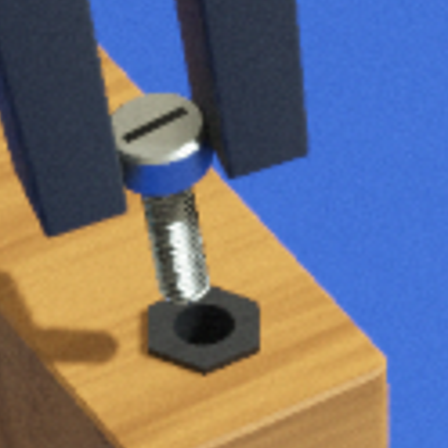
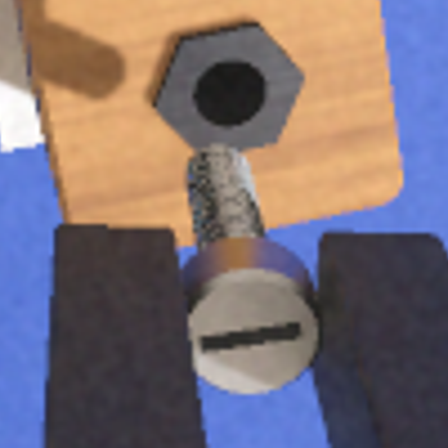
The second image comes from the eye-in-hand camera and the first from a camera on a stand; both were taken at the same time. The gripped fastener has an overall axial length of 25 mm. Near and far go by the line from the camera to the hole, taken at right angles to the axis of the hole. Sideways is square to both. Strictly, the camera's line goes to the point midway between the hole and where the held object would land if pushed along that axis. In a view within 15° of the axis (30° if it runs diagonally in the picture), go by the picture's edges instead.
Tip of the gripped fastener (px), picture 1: (184, 286)
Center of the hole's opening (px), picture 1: (203, 324)
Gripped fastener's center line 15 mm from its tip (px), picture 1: (166, 190)
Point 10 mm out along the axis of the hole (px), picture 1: (200, 259)
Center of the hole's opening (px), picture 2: (230, 93)
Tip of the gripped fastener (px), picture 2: (217, 172)
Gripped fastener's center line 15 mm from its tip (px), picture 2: (236, 265)
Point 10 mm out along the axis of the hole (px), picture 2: (253, 144)
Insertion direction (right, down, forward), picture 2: [-0.07, -0.32, 0.94]
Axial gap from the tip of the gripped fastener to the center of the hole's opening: 9 mm
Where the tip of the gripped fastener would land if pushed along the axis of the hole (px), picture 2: (196, 122)
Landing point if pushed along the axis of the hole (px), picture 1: (187, 347)

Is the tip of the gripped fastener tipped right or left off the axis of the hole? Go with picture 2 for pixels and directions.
Right

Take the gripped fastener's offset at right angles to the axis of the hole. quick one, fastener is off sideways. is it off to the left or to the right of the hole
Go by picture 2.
to the left

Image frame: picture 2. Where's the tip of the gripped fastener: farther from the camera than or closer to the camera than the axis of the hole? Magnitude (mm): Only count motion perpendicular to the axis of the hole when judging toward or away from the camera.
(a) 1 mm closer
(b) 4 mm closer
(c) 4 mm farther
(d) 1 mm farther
d

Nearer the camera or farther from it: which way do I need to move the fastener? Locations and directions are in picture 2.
Nearer the camera.

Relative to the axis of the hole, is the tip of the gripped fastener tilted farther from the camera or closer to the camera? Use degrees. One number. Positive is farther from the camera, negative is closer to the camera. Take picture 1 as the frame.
+2

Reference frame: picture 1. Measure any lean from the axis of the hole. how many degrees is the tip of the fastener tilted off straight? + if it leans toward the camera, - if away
-2°
